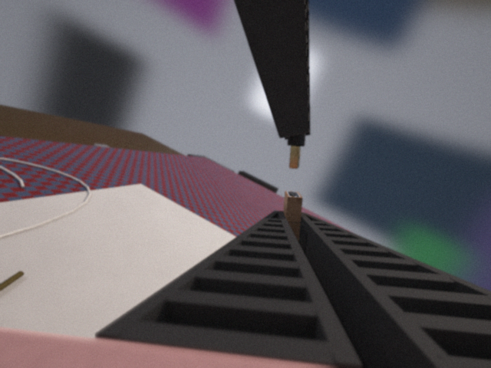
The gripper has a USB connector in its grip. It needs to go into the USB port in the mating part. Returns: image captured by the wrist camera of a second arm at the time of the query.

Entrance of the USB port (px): (293, 194)
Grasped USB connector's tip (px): (294, 167)
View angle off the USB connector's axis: 85°
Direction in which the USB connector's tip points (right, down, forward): [-0.04, 0.99, 0.17]
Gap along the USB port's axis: 0.0138 m
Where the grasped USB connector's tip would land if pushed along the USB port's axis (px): (292, 191)
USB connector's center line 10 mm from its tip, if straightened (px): (295, 149)
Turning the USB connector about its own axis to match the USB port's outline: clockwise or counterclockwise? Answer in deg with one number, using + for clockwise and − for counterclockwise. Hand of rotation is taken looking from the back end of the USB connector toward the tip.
-13
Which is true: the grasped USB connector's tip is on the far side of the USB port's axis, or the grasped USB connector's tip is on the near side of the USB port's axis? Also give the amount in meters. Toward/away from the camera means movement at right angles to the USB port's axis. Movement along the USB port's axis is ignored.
Can't tell exactly from this view: somewhere between 0.0010 m to the near side and 0.0100 m to the far side. A closer look or another angle would help.
